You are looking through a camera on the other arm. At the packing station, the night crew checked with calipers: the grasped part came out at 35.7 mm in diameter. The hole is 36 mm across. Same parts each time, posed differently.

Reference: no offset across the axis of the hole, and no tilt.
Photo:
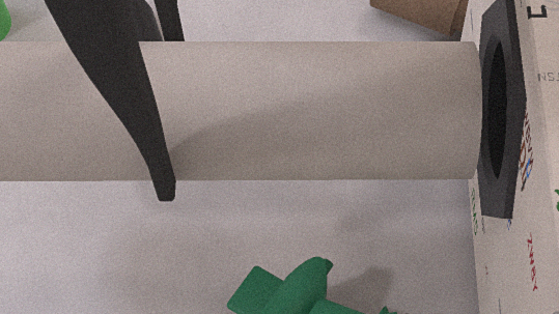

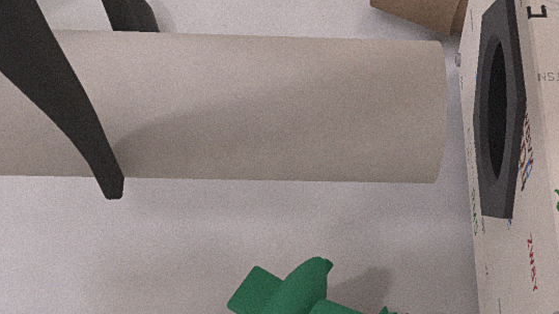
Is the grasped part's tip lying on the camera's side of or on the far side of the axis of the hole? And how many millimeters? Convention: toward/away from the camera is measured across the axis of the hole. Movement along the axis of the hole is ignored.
Camera's side, 7 mm

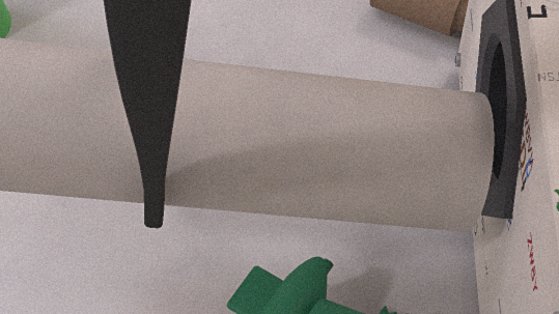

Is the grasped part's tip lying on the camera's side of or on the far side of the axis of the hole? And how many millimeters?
Camera's side, 6 mm

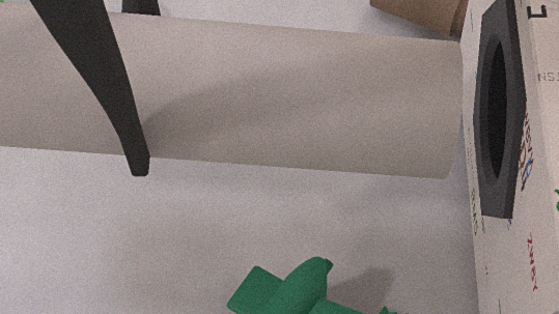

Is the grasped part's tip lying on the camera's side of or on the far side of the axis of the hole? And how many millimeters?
0 mm

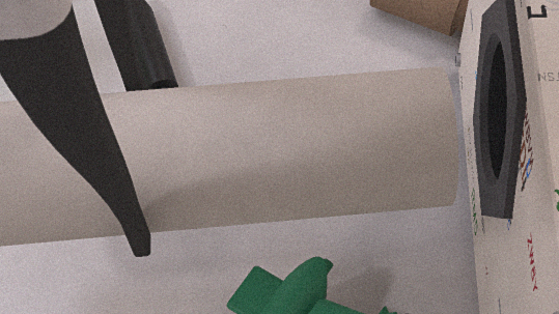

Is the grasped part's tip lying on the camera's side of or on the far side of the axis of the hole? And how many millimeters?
Camera's side, 5 mm
